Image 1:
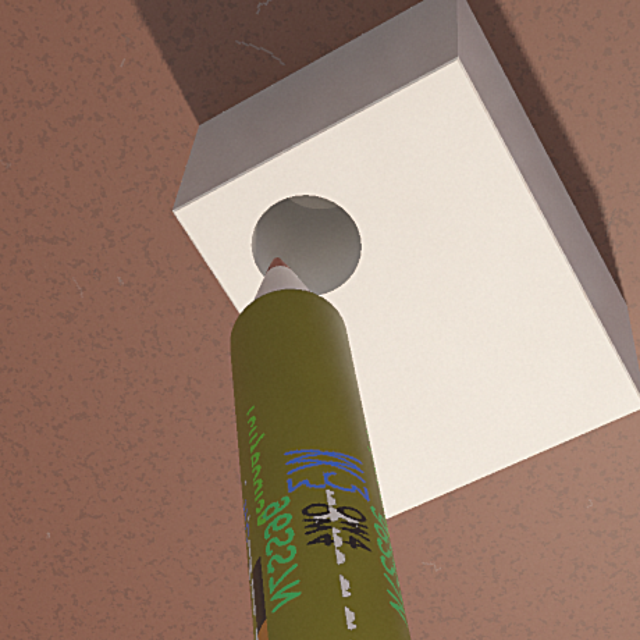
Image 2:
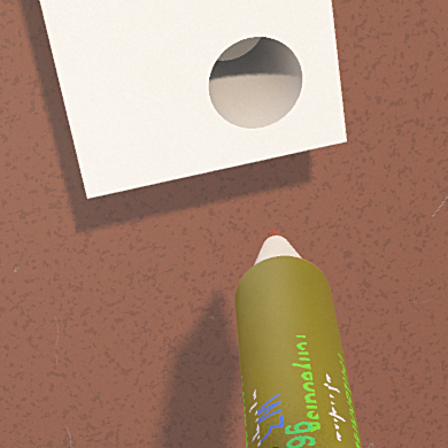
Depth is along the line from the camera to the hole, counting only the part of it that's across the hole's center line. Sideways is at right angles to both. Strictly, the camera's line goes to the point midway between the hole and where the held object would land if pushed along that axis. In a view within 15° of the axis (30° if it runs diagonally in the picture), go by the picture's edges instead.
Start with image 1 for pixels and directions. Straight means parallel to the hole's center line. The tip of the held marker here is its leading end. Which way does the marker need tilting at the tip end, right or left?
Right

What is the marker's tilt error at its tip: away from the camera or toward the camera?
The tip is off by 2° away from the camera.

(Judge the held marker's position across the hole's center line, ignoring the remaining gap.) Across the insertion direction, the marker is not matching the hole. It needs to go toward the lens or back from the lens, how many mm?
Back from the lens, 13 mm.

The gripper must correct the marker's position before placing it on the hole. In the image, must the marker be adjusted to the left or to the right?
To the right
